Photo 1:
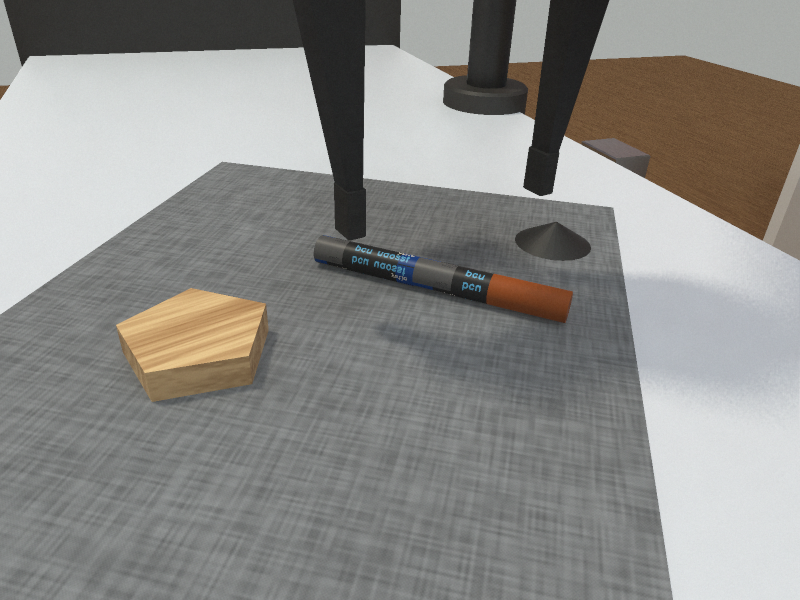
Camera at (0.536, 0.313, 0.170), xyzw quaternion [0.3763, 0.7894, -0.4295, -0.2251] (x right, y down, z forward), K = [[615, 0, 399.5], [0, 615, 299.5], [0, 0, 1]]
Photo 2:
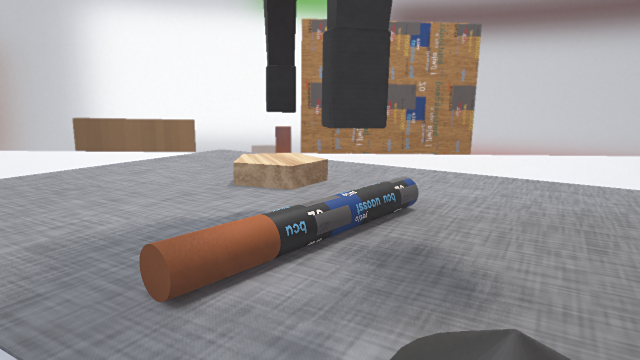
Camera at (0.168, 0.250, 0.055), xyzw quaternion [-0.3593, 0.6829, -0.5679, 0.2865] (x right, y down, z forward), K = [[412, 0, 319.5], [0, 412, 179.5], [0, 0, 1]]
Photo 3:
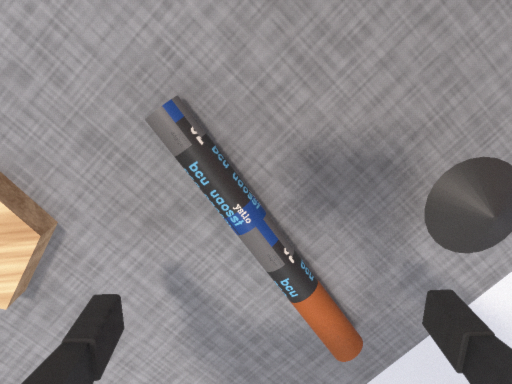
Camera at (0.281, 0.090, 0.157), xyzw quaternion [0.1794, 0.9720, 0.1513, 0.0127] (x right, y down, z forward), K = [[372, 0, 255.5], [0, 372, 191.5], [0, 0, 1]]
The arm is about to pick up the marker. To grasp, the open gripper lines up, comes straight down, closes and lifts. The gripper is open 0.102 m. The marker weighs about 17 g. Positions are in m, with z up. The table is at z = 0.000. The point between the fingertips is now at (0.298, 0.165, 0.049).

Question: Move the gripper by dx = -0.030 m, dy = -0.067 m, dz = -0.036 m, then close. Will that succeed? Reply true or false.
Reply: false
